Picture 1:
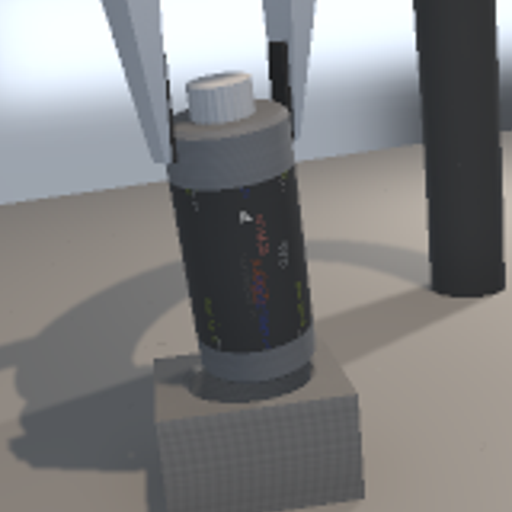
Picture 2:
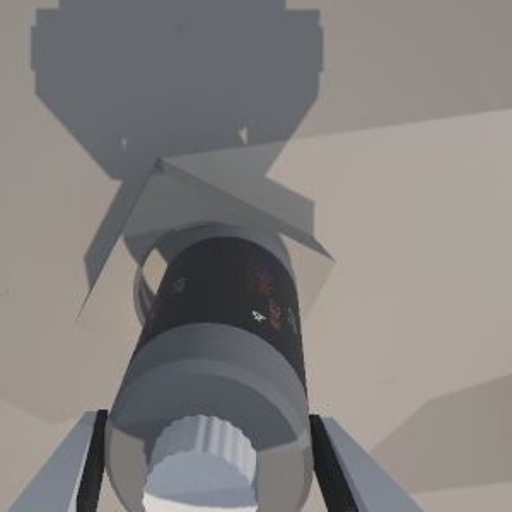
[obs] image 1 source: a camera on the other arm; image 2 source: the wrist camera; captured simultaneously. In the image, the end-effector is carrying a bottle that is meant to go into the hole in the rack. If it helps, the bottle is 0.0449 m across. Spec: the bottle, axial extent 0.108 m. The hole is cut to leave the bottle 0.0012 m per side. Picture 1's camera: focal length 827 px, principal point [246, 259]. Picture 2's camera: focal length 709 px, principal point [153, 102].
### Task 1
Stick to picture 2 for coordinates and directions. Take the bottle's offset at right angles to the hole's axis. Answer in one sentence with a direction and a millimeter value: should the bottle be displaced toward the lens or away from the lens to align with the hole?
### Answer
It should be displaced 2 mm away from the lens.
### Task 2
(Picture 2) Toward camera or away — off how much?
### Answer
2 mm toward the camera.
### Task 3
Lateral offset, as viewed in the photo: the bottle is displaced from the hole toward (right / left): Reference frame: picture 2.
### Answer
Right
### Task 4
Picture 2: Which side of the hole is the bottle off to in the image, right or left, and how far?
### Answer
Right, 9 mm
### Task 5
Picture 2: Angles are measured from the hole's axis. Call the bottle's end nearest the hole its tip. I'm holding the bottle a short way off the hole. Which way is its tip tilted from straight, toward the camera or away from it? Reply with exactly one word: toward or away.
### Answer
toward
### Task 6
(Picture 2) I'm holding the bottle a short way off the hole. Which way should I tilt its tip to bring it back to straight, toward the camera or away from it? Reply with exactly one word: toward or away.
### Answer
away
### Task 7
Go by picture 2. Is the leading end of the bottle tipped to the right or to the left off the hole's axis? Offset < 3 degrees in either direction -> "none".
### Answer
right
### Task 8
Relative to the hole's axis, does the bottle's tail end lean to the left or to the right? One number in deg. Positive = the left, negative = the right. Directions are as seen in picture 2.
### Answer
8
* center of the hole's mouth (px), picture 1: [248, 374]
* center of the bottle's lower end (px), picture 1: [258, 354]
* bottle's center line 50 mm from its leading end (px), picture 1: [241, 236]
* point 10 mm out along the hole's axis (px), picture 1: [246, 350]
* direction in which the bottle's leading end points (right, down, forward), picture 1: [0.13, 0.91, 0.40]
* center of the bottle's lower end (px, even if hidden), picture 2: [230, 286]
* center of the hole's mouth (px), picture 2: [205, 293]
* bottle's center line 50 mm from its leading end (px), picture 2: [219, 357]
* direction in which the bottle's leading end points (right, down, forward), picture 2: [0.16, -0.14, 0.98]
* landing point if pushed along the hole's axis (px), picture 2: [229, 282]
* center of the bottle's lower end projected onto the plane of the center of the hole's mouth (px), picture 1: [259, 366]
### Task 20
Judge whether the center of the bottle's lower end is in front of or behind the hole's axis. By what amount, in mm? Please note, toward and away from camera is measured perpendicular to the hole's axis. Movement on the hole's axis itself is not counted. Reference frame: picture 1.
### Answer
behind, 8 mm
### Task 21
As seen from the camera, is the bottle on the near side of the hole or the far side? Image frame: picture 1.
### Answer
far
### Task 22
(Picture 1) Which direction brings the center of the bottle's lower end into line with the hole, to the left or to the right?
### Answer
left
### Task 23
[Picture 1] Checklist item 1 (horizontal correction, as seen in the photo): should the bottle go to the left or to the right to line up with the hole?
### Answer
Left
